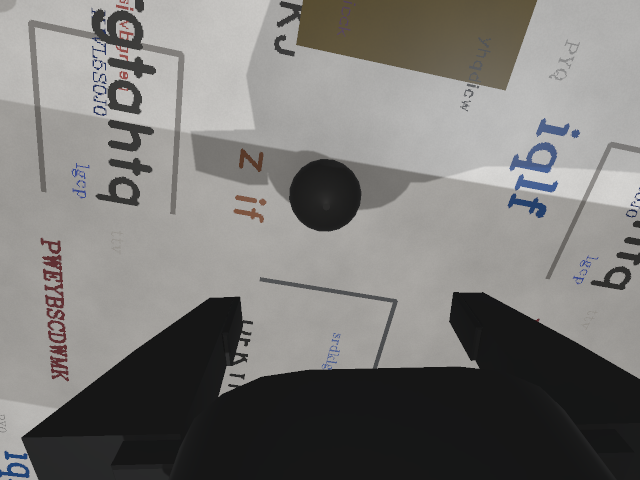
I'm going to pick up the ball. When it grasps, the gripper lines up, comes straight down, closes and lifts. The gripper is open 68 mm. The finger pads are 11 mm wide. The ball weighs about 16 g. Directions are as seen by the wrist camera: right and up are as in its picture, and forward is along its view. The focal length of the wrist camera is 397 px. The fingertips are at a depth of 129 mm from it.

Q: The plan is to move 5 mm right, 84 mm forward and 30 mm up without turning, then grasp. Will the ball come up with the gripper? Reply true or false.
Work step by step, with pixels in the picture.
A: Open fingertips: (281, 227) and (408, 224)
Their height above the table: 17 mm
Way in: clear.
The fingers overlap it by 16 mm from their tips.
They only catch its edge, so the first finger pushes it aside.
Answer: false

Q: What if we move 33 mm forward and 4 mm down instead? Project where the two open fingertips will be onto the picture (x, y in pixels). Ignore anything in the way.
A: (257, 306) and (424, 303)

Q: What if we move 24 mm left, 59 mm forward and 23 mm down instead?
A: (215, 338) and (359, 335)

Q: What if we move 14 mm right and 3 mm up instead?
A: (286, 300) and (494, 296)

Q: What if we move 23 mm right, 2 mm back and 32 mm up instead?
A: (312, 210) and (524, 207)
